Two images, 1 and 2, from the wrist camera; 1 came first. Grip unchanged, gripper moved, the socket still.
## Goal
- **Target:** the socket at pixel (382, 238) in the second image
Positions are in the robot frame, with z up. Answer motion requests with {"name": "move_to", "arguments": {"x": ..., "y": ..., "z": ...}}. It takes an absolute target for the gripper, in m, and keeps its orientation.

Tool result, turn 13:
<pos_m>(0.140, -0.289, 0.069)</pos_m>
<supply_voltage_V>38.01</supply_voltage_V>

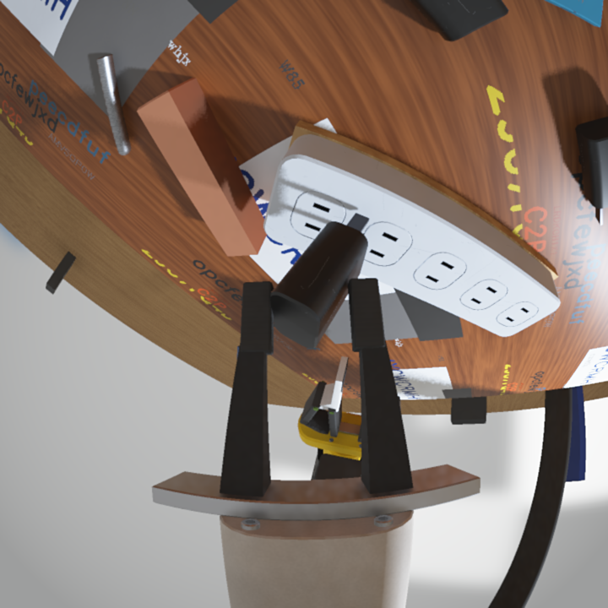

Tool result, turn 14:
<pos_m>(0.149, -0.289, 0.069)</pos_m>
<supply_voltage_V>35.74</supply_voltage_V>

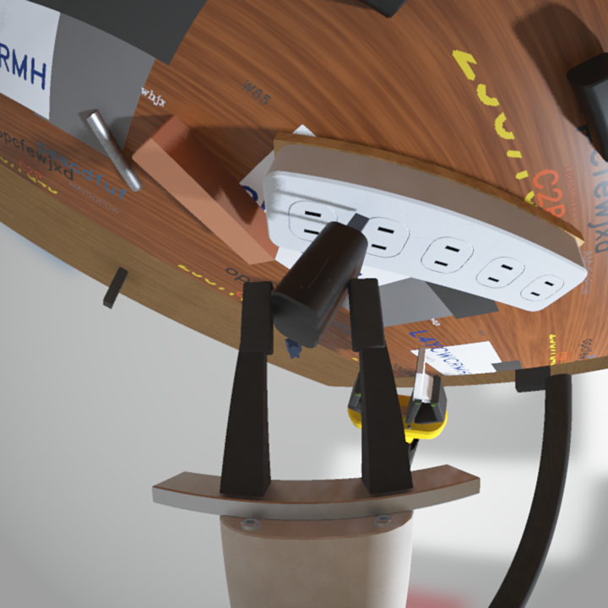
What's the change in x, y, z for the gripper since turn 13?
(0.009, 0.000, 0.000)
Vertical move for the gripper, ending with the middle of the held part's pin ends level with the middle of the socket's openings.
{"name": "move_to", "arguments": {"x": 0.149, "y": -0.289, "z": 0.066}}
